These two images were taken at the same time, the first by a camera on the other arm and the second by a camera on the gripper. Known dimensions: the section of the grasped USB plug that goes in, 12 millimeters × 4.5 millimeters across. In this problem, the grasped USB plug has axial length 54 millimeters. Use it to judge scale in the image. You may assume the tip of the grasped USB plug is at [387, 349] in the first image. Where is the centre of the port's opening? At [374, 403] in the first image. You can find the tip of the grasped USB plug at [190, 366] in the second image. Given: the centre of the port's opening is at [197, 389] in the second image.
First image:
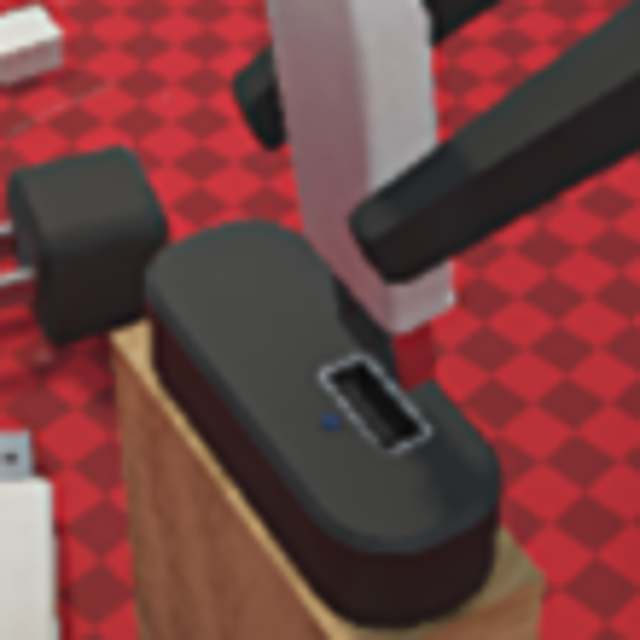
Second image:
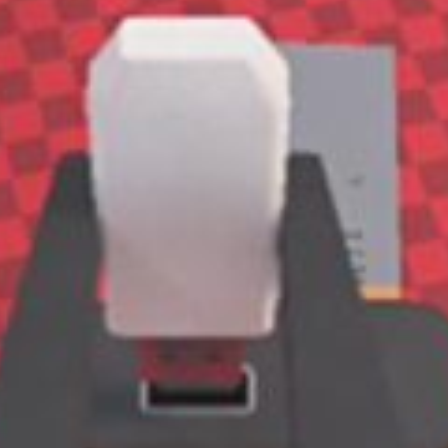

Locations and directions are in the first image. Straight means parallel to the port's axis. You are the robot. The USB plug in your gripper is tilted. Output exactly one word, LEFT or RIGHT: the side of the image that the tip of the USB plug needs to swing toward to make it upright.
LEFT
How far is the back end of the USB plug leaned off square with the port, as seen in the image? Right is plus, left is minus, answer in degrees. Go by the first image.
-6.0°
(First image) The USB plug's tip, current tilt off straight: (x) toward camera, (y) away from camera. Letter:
y
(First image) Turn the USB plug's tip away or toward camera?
toward
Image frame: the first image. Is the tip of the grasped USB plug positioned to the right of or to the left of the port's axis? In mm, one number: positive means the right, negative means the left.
1.2
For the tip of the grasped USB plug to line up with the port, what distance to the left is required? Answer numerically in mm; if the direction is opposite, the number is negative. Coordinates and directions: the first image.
1.2
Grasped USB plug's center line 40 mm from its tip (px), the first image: [349, 54]
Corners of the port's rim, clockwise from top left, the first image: [321, 374], [363, 356], [428, 433], [386, 452]
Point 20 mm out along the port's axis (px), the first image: [378, 261]
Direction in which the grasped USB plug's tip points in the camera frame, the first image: [0.12, 0.75, 0.65]
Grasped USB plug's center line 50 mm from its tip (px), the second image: [188, 70]
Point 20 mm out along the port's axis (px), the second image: [199, 316]
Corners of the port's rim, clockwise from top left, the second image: [145, 369], [249, 369], [250, 409], [145, 409]
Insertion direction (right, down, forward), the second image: [0.00, 0.50, 0.87]
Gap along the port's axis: 8.4 mm
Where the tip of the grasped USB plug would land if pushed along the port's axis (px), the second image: [190, 395]
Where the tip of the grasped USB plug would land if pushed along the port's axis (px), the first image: [385, 406]
